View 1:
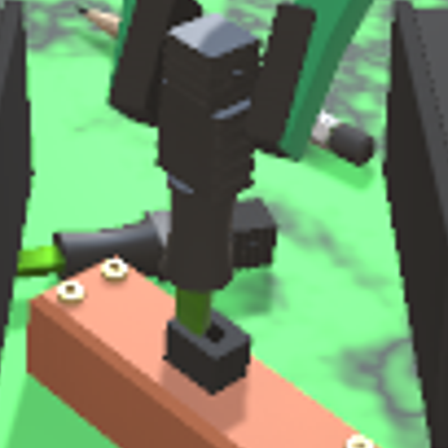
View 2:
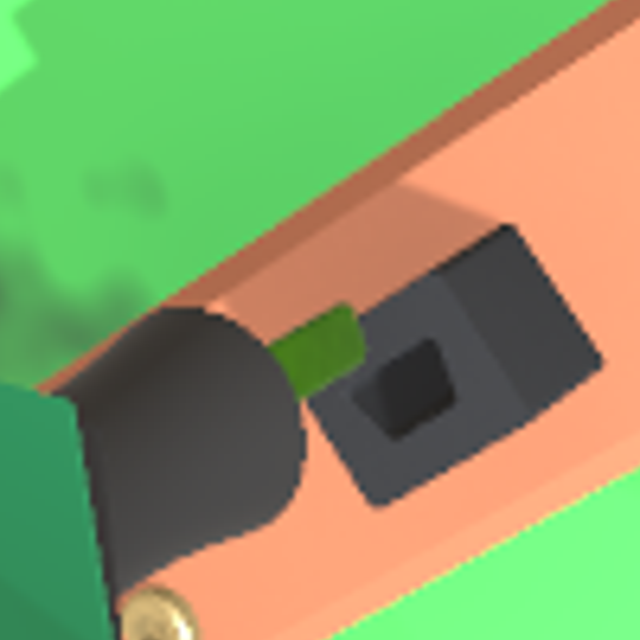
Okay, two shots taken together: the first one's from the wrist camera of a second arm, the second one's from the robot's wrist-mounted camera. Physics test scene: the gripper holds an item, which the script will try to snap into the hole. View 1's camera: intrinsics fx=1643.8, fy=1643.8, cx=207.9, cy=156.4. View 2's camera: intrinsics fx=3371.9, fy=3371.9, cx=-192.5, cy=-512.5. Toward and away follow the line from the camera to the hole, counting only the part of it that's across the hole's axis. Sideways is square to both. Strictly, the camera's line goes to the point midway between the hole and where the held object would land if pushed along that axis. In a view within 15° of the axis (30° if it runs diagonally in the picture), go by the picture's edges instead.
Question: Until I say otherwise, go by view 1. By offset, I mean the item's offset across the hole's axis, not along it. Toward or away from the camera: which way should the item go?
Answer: Away from the camera

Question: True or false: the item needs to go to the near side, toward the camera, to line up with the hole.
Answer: False

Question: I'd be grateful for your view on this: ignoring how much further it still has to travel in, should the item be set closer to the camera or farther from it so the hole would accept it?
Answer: farther

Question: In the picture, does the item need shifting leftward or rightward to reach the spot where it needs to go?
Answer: It needs shifting rightward.

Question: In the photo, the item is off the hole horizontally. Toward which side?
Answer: The left side
